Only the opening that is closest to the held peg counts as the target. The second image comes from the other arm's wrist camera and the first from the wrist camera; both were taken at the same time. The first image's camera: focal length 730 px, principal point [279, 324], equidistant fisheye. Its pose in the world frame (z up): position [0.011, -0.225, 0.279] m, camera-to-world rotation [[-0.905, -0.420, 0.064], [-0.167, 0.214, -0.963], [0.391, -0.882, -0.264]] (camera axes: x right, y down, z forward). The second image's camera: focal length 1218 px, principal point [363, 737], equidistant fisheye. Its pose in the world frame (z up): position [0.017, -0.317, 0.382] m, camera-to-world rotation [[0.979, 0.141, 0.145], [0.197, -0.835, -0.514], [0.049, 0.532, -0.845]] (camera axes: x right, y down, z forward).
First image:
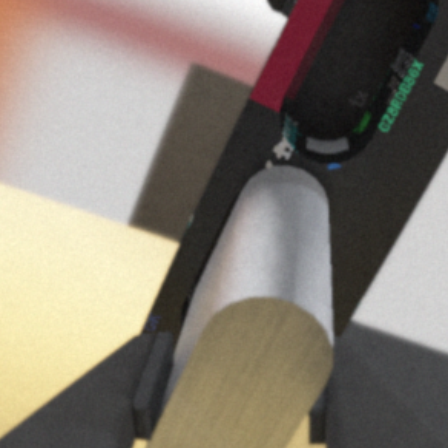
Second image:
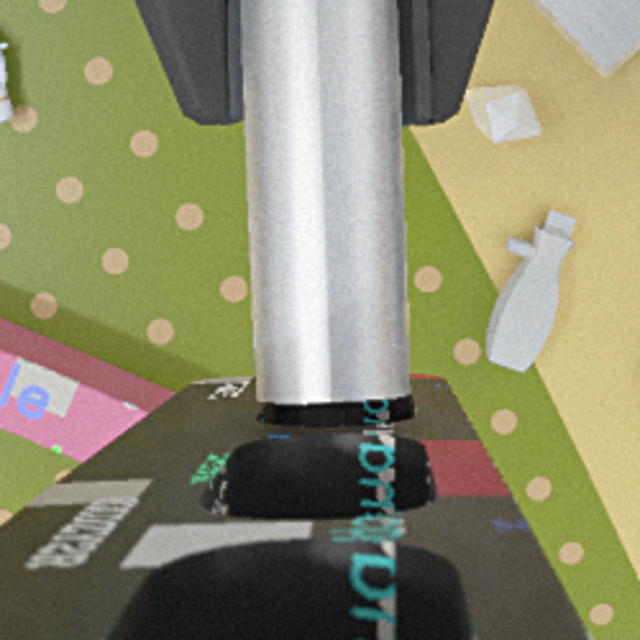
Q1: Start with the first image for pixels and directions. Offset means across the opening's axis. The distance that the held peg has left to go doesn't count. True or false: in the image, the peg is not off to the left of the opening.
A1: True
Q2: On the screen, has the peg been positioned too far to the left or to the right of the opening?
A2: It has been positioned too far to the right.
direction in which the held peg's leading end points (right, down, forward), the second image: [0.03, 0.94, 0.34]
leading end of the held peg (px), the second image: [335, 389]
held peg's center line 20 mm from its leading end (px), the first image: [247, 313]
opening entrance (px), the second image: [339, 403]
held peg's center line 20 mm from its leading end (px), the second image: [328, 208]
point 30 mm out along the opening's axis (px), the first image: [231, 350]
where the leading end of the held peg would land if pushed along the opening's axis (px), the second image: [335, 407]
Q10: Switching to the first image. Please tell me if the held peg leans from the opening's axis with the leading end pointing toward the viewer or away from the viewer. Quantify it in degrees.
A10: toward, 3 deg
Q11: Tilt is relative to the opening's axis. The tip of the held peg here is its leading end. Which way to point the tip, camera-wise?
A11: Away from the camera.
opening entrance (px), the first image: [248, 272]
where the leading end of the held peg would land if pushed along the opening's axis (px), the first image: [258, 256]
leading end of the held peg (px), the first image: [257, 260]
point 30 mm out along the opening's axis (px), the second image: [334, 138]
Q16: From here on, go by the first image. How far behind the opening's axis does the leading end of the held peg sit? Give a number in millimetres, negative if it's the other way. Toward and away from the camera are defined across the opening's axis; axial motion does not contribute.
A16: -3.5
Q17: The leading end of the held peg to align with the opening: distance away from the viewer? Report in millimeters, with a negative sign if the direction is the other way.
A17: +3.5
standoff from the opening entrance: 2.0 mm
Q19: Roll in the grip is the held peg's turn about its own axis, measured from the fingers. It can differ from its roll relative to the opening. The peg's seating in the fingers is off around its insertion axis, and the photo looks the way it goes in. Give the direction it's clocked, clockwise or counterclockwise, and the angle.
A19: clockwise, 25°
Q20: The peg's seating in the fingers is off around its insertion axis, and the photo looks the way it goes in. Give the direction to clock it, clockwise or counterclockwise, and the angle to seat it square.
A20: counterclockwise, 25°
